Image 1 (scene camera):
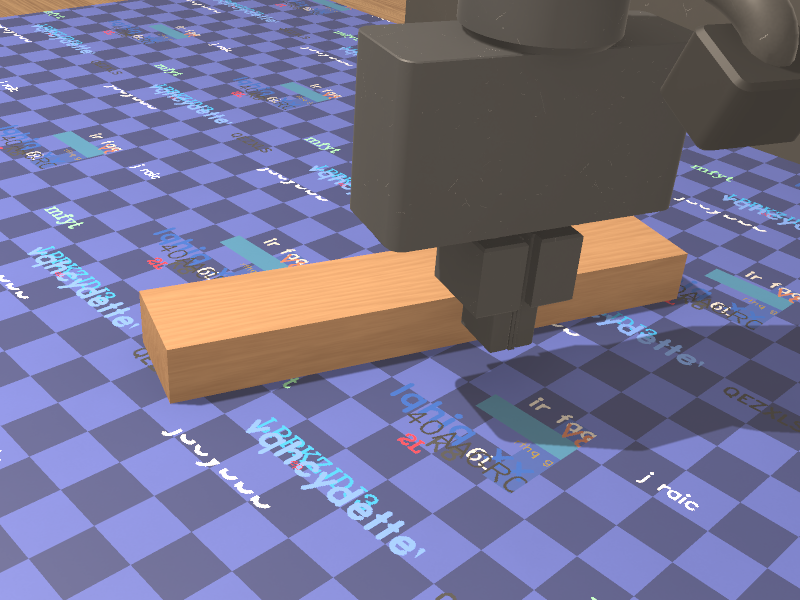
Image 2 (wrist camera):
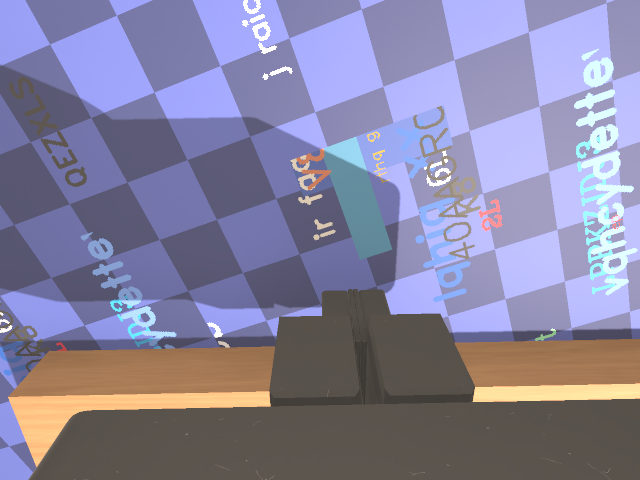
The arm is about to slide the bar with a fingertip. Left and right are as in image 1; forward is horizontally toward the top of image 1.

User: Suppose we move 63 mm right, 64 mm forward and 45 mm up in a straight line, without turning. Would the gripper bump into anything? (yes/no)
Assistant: no
